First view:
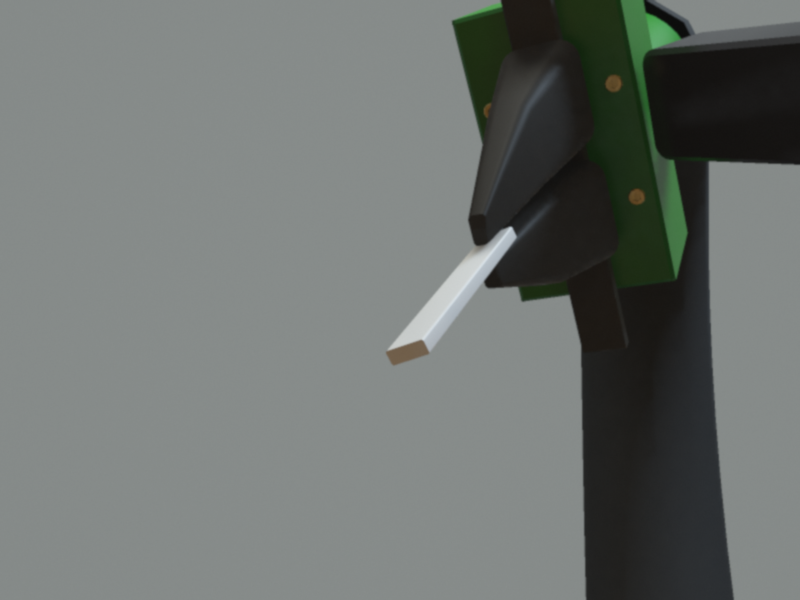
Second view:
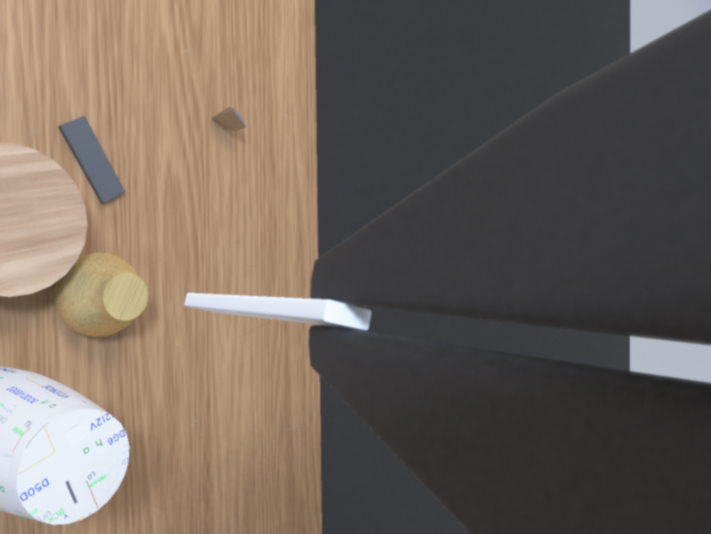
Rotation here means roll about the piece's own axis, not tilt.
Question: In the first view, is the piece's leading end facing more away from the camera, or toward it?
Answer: toward
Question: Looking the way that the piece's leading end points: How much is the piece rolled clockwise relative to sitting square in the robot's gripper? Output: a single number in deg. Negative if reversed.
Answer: 12
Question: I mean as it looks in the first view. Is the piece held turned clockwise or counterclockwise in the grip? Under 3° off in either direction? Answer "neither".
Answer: counterclockwise
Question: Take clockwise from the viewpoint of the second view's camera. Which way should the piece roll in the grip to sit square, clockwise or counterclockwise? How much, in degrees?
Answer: counterclockwise, 12°
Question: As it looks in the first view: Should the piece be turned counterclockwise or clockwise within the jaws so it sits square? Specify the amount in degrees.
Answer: clockwise, 12°
